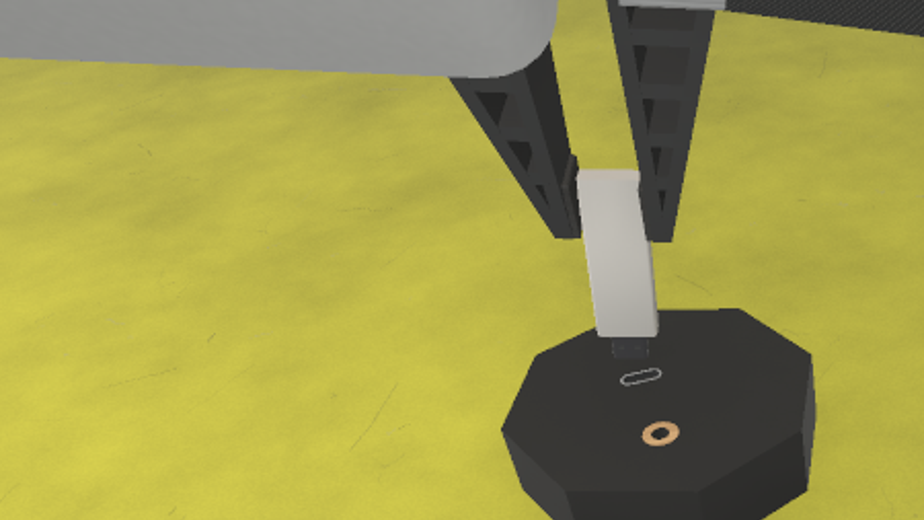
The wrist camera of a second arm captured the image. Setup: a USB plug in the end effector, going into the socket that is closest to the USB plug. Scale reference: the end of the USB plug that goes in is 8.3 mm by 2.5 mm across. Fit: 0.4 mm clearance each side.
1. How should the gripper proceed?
Tilt the USB plug's back end 5° left, pivoting on its tip. Roll it 16° counterclockwise, as seen from its back end. Move the USB plug 1.2 mm right and 1.8 mm away from the camera. Then slide it straight in.

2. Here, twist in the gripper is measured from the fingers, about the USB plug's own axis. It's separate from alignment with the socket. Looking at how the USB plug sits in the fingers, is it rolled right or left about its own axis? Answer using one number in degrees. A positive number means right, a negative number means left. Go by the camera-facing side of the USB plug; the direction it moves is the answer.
4
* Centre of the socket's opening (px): [641, 376]
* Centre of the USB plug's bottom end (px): [631, 356]
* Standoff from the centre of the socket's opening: 7.6 mm
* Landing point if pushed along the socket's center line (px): [637, 382]
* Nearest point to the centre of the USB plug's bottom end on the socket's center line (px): [635, 351]
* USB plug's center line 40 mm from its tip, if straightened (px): [595, 201]
